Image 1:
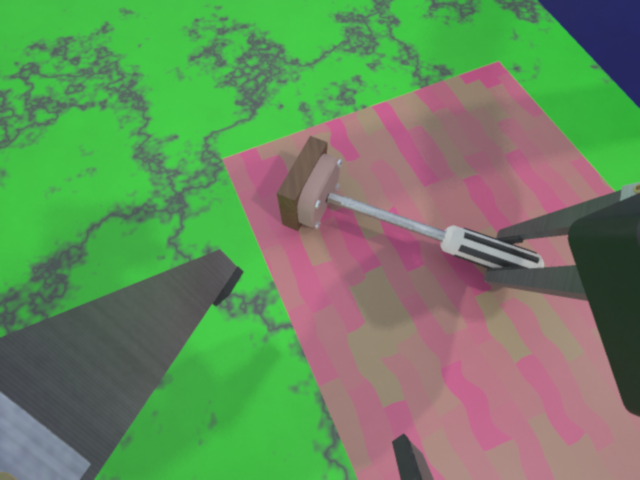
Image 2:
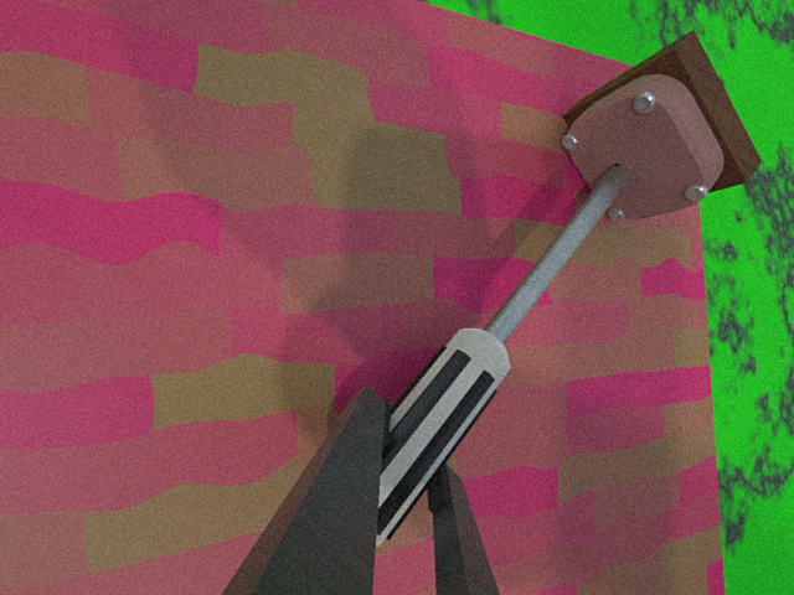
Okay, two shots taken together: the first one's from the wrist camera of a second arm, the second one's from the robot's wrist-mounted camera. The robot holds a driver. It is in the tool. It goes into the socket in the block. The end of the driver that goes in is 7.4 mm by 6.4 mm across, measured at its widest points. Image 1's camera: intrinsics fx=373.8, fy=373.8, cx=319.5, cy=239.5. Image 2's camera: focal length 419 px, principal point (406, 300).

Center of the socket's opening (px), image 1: (327, 197)
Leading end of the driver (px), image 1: (328, 196)
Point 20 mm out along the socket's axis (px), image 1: (355, 208)
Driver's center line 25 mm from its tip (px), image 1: (363, 208)
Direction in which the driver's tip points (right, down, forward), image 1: [-0.93, -0.34, 0.14]
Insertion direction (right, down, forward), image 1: [-0.91, -0.38, 0.16]
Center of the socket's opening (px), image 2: (617, 173)
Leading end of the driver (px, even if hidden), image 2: (620, 173)
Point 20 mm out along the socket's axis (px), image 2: (587, 207)
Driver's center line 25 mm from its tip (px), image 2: (584, 219)
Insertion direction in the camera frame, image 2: [0.67, -0.67, 0.33]
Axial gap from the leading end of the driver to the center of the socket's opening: 0 mm
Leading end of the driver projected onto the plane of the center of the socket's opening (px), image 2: (621, 172)
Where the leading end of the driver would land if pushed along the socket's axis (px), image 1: (327, 196)
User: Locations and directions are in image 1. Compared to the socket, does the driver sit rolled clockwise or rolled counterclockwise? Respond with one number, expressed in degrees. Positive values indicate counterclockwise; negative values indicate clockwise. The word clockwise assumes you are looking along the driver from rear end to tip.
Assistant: -16
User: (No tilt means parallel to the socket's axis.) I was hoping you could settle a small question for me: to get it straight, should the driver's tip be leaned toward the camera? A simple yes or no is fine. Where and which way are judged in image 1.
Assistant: No
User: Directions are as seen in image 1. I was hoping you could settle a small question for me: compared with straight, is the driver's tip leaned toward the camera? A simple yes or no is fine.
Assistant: Yes
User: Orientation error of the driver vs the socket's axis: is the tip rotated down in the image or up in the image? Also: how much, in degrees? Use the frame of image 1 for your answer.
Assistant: 2° down
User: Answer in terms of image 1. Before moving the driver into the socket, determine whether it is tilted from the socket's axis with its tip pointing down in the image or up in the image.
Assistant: Down
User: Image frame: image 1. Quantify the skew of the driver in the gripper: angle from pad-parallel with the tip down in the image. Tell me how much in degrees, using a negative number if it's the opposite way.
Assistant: 2
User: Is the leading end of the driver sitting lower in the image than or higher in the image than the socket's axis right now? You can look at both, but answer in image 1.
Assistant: Higher
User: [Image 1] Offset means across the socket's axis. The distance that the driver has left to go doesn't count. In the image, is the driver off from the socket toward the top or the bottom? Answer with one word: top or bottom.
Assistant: top
